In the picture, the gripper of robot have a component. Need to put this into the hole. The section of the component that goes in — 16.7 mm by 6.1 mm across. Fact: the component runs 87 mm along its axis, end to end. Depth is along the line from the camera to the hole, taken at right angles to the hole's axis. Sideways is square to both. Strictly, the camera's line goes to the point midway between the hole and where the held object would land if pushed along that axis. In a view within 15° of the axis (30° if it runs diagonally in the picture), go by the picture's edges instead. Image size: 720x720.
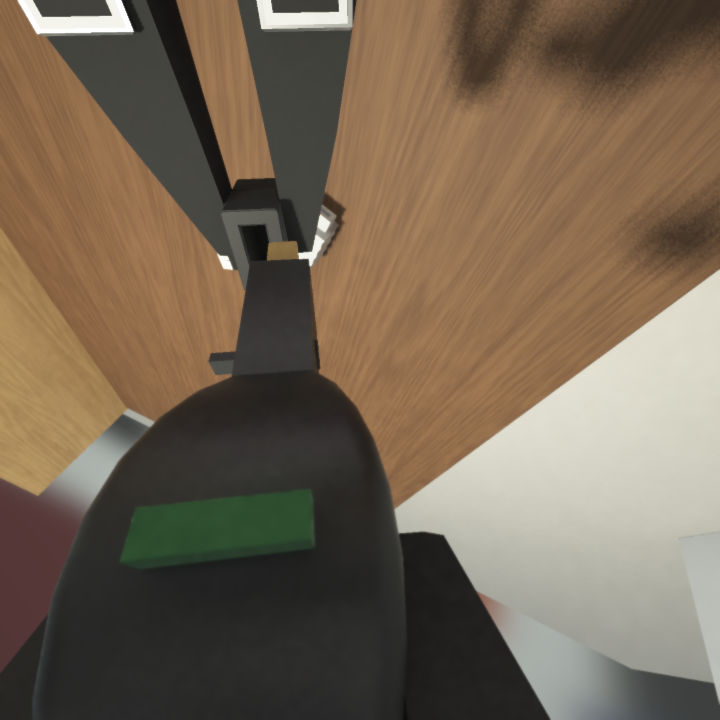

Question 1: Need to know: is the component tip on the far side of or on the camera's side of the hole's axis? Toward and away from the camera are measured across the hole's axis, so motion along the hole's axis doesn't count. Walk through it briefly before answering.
Tip at (288, 265), hole at (259, 255)
Gap along the axis ≈ 19.2 mm
Pushed straight in, it lands at (293, 229)
Its miss has a component of 33.8 px towards the camera
Scale that way ≈ 3.15 px/mm
Offset = 33.8 / 3.15 = 10.7 mm
Answer: camera's side
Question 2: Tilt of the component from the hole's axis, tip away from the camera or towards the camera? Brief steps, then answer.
Tip at (288, 265)
50 mm back along its center line: (282, 458)
If it were straight, that would be at (265, 450)
The difference has a component of 6.5 px away from the camera
At about 3.39 px/mm, that's 6.5 / 3.39 = 1.9 mm
Its tail end leans asin(1.9 / 50) = 2° that way, so its tip points towards the camera
Answer: towards
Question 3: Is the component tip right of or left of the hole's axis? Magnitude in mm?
right, 7.8 mm
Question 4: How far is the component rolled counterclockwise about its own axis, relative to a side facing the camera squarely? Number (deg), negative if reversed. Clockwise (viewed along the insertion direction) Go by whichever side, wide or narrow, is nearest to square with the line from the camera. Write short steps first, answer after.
Across its tip, its midline runs from (279, 265) to (298, 264)
Square to the camera, that would run from (279, 264) to (298, 266)
So it's rolled about 10° counterclockwise
Answer: 10
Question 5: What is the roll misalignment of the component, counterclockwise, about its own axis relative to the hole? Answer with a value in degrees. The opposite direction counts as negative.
-1
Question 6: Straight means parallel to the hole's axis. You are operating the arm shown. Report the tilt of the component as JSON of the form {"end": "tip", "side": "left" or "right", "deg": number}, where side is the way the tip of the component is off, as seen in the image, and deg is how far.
{"end": "tip", "side": "left", "deg": 3}
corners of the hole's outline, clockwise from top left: (240, 226), (264, 225), (276, 279), (255, 280)
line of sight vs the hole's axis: 31°
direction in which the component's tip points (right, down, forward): [-0.11, -0.77, 0.63]
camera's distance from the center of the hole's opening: 10.7 cm
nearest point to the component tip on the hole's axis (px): (250, 292)
